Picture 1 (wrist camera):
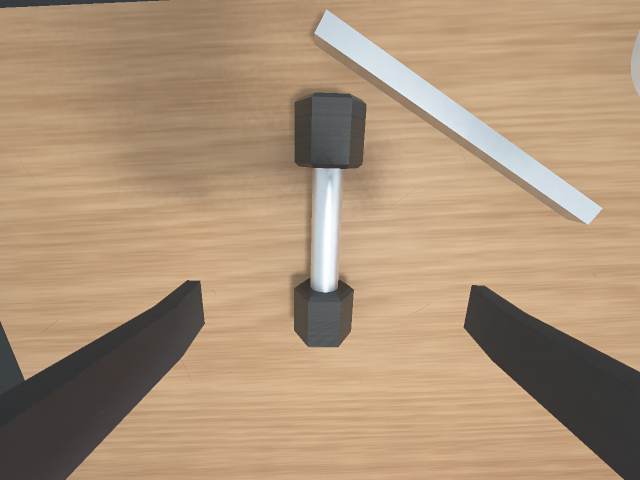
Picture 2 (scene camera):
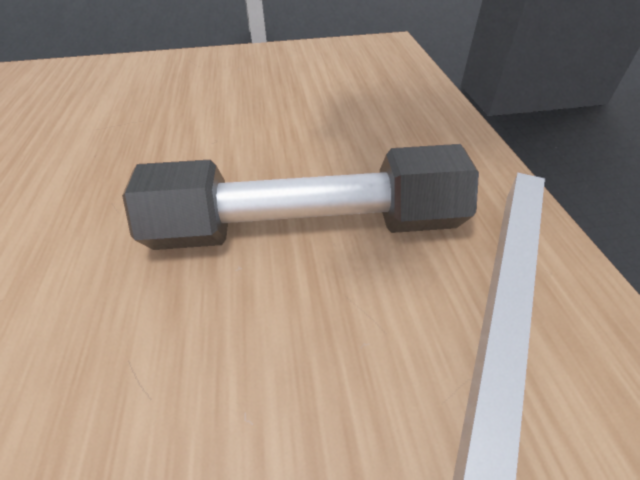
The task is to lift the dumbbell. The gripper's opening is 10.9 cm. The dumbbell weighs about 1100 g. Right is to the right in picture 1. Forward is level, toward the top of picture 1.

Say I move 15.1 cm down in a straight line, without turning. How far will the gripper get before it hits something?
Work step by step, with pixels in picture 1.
Path of the gripper's tip: (336, 304) to (325, 222)
Height above the table: 14.4 cm to -0.7 cm
After 14.5 cm, a finger hits the table at (264, 211).
Answer: About 14.5 cm
